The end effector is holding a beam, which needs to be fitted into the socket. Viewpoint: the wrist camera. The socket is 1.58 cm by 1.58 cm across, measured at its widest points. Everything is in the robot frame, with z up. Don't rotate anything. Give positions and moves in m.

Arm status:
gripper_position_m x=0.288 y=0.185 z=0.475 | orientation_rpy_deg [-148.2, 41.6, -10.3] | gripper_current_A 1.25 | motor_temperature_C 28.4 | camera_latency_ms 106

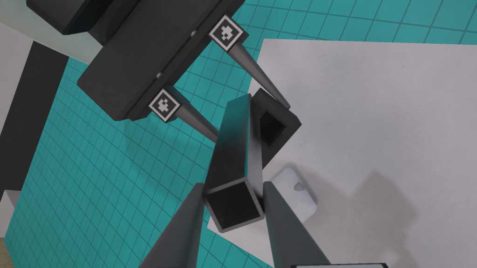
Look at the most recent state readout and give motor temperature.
28.4 C
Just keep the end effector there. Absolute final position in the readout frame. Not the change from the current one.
x=0.288 y=0.185 z=0.475
